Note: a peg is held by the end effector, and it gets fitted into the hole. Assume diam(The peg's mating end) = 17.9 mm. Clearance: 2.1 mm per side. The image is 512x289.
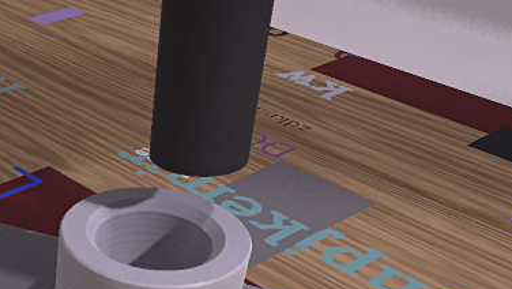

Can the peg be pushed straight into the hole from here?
Not yet. Tilt the peg's back end 3 degrees right, pivoting on its leading end. Move the peg 6 mm left and 9 mm towards the camera. Then slide it straight in.
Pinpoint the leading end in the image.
(198, 155)
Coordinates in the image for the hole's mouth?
(154, 232)
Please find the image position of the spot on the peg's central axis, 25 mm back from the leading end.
(215, 14)
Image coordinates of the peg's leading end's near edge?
(195, 176)
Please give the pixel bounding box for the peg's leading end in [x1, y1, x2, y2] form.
[149, 136, 248, 176]
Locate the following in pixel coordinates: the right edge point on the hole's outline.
(214, 239)
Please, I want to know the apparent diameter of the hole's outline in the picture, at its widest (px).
119 px
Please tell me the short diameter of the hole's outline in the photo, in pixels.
61 px
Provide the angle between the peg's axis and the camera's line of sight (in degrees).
66 degrees
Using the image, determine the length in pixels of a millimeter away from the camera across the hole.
2.8
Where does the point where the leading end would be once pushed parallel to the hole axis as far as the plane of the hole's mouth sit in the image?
(187, 213)
